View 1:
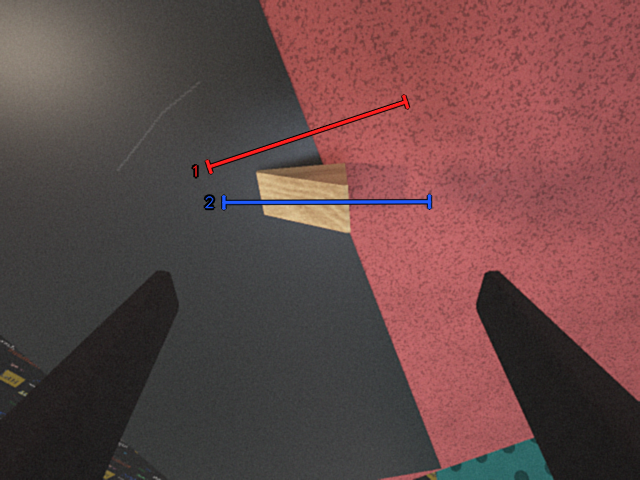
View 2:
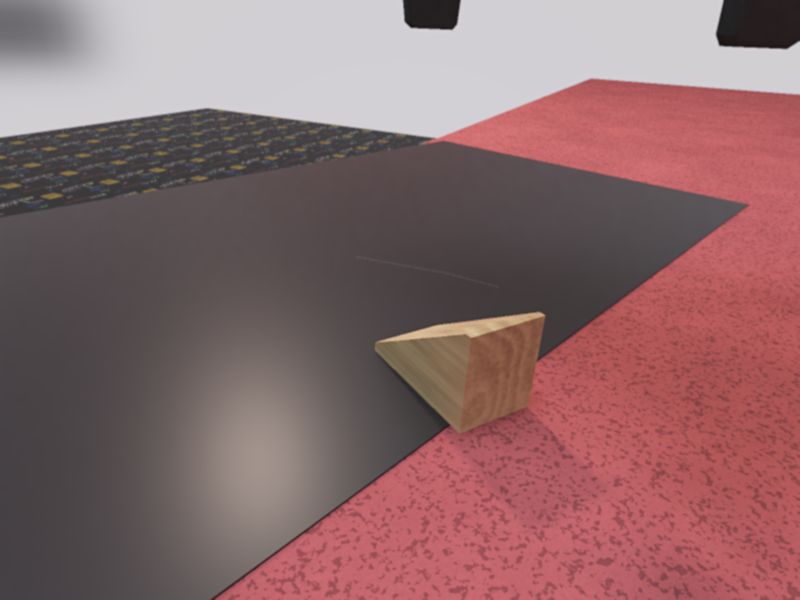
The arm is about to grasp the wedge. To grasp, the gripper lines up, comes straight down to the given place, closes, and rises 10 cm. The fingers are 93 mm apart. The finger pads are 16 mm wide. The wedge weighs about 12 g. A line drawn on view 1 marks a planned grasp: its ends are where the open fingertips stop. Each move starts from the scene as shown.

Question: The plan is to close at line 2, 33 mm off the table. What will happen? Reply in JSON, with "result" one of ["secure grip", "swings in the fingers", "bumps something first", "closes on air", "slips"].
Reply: {"result": "closes on air"}

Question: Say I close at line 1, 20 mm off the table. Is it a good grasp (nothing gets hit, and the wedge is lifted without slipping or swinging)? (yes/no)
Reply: no
